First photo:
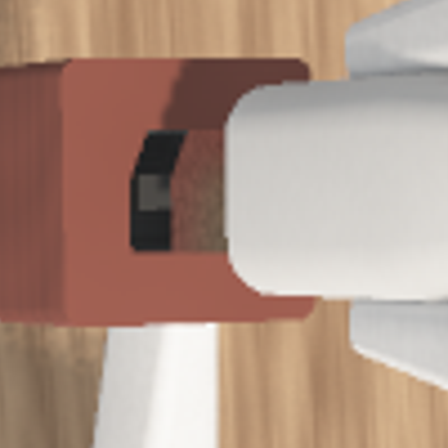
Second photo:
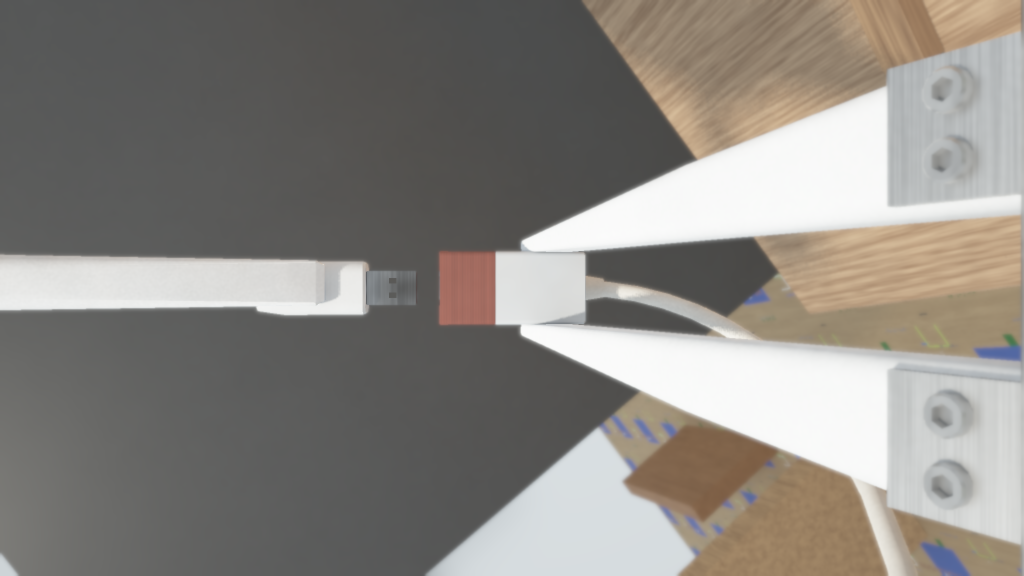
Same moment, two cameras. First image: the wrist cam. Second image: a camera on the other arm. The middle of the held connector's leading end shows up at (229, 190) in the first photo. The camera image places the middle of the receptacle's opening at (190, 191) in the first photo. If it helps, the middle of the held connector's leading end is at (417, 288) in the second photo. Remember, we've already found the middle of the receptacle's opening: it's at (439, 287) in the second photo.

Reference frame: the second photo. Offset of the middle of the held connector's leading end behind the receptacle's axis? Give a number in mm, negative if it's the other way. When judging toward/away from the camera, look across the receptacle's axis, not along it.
0.0
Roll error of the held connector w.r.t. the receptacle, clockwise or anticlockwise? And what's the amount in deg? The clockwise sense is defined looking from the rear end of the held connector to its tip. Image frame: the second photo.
0°
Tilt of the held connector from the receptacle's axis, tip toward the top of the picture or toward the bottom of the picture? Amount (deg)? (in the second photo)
0°
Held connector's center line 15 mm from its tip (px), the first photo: (344, 188)
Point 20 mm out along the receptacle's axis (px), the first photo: (341, 188)
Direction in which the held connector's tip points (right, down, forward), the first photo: [-0.44, -0.01, 0.90]
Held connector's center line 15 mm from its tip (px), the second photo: (354, 288)
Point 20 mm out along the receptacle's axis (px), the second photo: (356, 287)
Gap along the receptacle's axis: 5.4 mm
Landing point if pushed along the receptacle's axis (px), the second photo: (439, 288)
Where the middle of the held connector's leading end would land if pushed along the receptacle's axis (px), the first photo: (190, 191)
